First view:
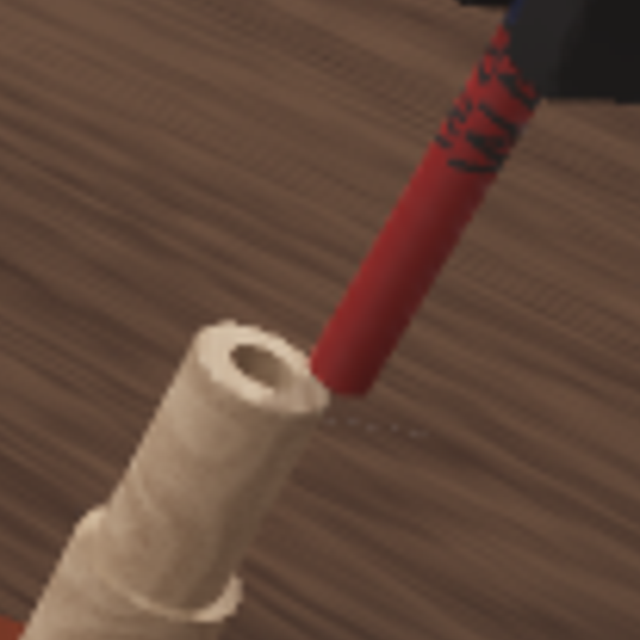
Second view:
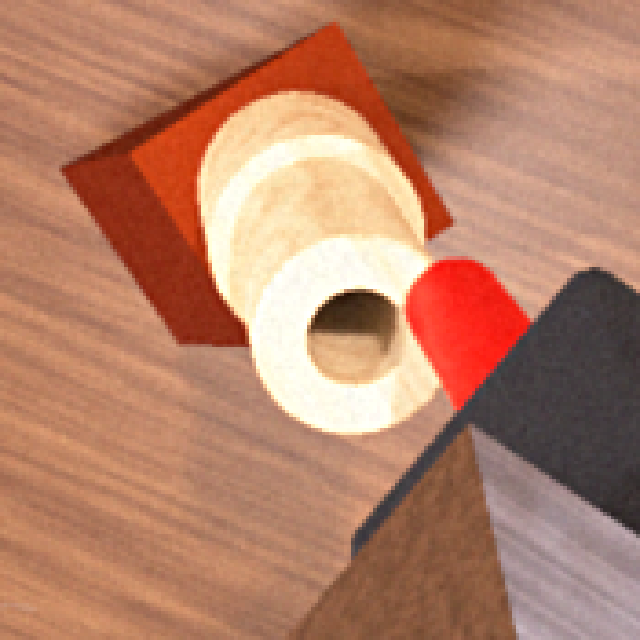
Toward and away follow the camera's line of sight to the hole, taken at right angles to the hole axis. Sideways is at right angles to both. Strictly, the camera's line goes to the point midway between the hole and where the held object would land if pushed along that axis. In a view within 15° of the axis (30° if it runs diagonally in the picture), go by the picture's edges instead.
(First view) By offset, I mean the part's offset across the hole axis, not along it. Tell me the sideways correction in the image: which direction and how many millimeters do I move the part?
Left, 7.6 mm
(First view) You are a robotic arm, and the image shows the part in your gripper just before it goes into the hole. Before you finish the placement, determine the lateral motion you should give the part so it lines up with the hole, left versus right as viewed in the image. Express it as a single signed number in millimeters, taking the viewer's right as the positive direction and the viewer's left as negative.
-7.6 mm
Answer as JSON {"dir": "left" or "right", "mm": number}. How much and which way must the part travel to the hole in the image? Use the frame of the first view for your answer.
{"dir": "left", "mm": 7.6}
